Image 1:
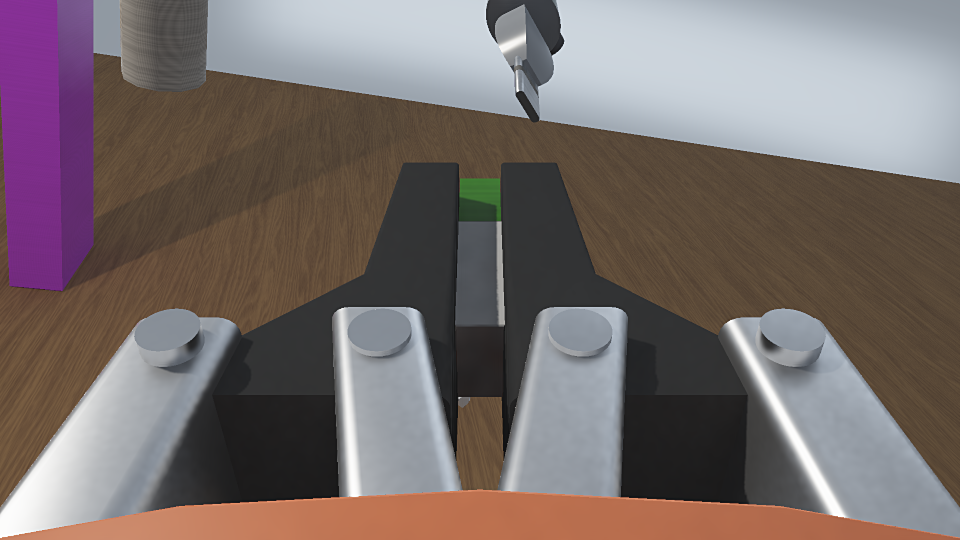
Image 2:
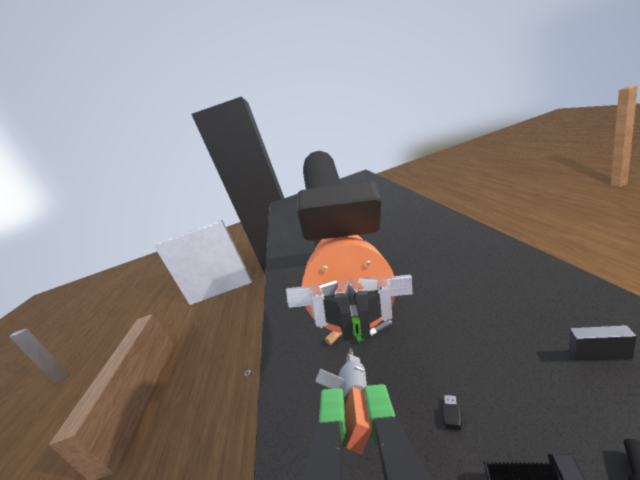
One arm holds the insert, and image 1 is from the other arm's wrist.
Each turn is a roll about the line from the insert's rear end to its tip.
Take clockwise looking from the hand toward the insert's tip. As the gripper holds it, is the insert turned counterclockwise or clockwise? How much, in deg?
clockwise, 29°
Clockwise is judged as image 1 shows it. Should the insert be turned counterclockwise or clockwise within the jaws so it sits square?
clockwise
